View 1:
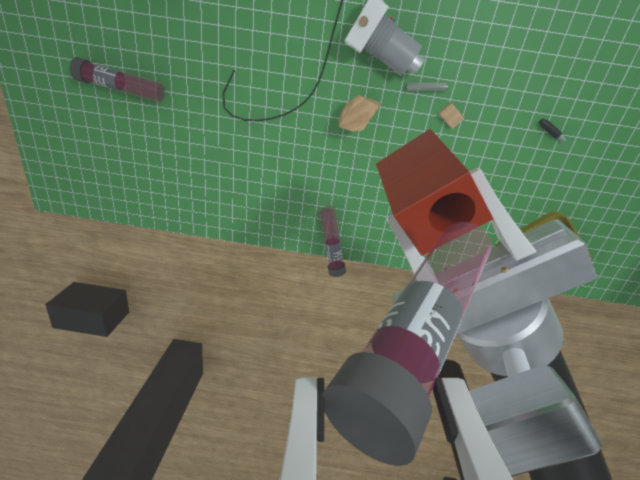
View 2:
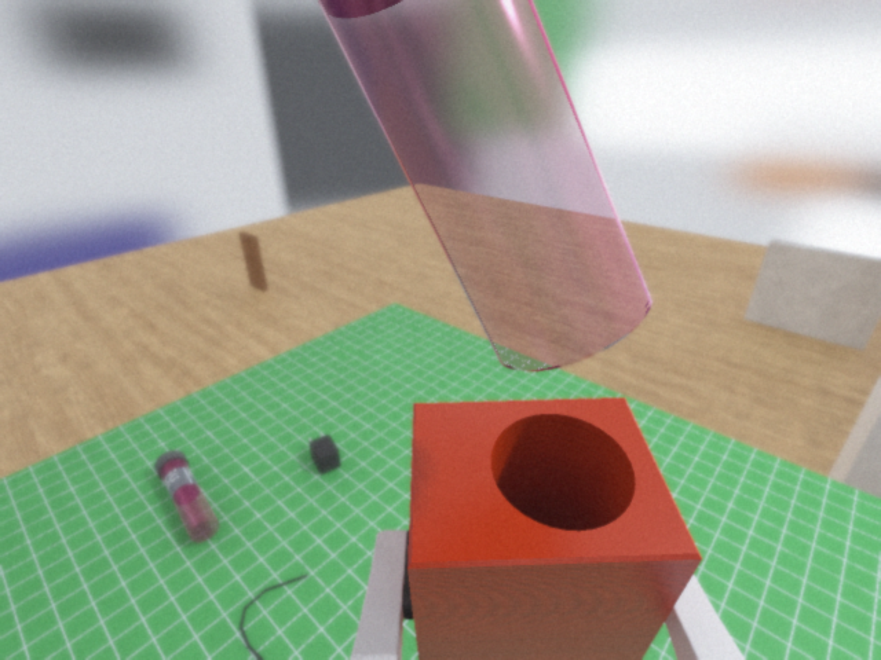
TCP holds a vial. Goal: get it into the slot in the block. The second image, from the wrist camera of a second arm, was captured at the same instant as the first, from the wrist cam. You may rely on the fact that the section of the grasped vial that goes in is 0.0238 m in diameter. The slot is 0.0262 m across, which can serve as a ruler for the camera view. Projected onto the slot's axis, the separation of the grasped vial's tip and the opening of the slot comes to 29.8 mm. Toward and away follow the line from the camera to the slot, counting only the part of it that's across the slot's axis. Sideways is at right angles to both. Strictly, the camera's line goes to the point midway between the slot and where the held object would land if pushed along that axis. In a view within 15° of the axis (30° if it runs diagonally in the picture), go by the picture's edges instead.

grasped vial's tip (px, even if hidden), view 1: (465, 242)
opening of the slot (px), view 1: (451, 213)
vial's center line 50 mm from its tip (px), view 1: (433, 300)
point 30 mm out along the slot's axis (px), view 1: (470, 243)
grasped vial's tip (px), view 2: (572, 332)
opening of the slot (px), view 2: (561, 465)
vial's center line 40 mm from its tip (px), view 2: (454, 71)
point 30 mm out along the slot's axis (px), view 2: (588, 337)
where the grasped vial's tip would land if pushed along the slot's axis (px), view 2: (549, 459)
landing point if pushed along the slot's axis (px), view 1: (447, 213)
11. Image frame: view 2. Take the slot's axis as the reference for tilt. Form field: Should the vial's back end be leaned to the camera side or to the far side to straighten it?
The back end should be leaned 10.2° to the camera side.
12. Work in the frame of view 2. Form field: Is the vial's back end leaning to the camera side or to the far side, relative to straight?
The back end leans 10.2° to the far side.
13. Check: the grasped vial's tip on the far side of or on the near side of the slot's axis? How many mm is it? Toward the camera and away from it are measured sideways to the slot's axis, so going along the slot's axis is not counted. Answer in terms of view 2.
far side, 0.7 mm
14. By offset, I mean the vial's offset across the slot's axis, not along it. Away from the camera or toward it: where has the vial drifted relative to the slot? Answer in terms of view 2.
Away from it
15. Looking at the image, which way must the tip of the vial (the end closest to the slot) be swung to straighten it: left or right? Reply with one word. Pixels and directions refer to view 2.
left
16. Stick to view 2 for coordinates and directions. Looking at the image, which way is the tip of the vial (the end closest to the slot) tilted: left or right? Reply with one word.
right
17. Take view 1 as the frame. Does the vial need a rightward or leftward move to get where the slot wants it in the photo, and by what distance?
Rightward, 1.9 mm
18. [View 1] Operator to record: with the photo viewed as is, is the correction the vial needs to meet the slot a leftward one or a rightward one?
Rightward
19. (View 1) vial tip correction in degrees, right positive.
-25.2
